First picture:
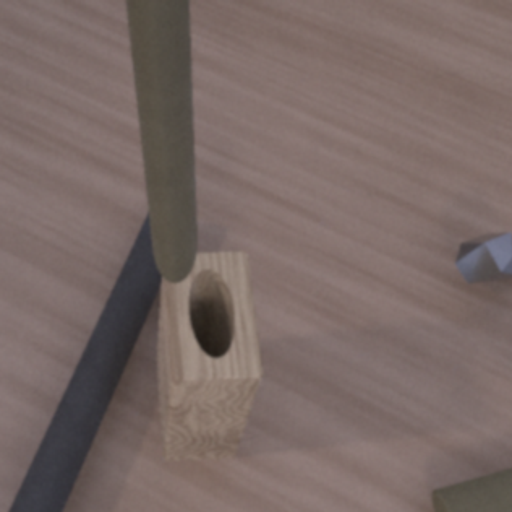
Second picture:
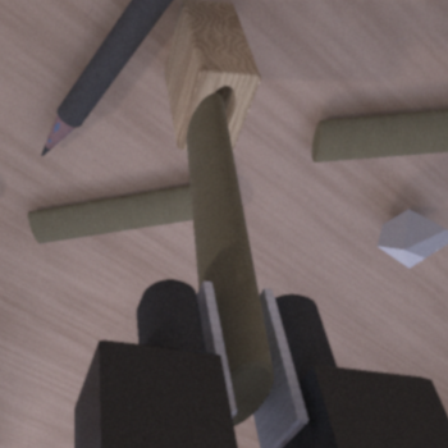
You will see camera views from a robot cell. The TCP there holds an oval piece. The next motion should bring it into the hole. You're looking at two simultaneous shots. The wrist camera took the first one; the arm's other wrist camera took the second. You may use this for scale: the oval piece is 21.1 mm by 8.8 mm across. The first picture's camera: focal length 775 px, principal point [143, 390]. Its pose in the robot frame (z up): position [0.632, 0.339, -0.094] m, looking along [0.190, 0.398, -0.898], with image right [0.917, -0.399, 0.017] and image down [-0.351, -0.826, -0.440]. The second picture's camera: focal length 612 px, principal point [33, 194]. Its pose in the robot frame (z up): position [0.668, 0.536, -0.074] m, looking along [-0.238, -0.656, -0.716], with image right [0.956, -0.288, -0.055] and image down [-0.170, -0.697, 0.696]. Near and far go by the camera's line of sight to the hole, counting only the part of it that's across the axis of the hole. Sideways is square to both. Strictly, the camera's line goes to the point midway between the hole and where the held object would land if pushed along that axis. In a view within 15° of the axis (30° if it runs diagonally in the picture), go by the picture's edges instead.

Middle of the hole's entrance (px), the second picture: [217, 115]
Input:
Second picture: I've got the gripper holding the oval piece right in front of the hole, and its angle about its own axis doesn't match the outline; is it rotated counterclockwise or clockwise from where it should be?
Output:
It's rotated 3° clockwise from where it should be.
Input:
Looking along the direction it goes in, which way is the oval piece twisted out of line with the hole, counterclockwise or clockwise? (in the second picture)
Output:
It's twisted 3° clockwise out of line.
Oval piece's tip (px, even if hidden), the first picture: [175, 242]
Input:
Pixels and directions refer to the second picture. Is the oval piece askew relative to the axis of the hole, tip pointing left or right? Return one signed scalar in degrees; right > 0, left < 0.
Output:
3
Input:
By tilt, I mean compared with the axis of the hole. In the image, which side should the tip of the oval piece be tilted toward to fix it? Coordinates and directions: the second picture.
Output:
Left
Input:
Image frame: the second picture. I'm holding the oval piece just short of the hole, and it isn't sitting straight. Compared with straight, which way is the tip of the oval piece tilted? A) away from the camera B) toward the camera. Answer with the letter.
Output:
A
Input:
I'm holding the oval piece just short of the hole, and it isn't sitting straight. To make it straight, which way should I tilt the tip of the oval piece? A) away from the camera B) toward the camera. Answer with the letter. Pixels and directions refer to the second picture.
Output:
B
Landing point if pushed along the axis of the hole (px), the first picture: [171, 284]
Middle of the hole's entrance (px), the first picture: [211, 312]
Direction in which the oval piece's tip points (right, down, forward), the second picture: [0.15, -0.62, 0.77]
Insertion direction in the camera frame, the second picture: [0.05, -0.70, 0.72]
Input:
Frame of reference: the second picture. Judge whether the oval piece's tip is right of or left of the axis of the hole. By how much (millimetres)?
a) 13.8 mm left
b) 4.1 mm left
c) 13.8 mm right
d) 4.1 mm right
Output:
b
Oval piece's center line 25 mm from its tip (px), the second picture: [211, 175]
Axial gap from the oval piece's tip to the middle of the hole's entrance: 14.7 mm
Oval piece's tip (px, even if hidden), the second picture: [204, 123]
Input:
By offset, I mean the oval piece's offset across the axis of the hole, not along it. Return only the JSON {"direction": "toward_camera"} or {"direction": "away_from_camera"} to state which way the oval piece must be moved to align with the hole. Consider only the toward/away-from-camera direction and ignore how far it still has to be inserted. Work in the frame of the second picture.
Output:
{"direction": "away_from_camera"}
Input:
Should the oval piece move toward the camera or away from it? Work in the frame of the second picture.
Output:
away
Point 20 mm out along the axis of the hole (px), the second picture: [228, 156]
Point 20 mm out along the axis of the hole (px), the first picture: [222, 255]
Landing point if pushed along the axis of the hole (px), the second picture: [197, 94]
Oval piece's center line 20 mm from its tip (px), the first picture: [169, 165]
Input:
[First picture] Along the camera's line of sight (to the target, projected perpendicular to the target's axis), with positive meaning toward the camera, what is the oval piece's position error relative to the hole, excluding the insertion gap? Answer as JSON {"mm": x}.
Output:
{"mm": -5.5}
